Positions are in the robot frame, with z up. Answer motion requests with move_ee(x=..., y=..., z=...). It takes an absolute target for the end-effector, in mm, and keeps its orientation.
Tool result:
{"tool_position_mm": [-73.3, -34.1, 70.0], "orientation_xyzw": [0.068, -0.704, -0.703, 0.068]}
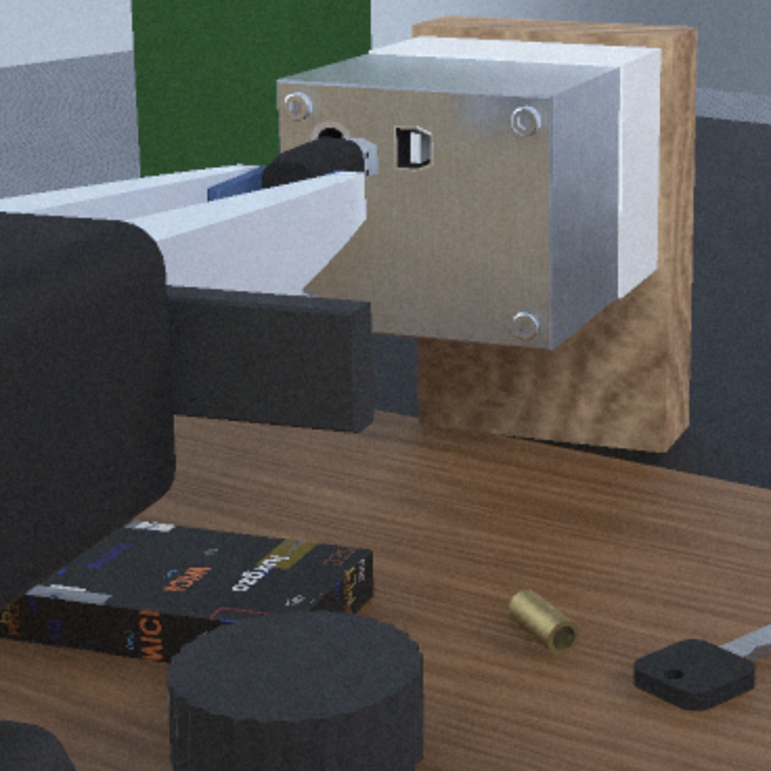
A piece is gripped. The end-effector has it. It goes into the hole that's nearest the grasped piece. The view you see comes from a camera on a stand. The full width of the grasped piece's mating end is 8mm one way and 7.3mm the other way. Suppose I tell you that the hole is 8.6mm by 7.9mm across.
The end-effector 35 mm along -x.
move_ee(x=-108.3, y=-34.1, z=70.0)
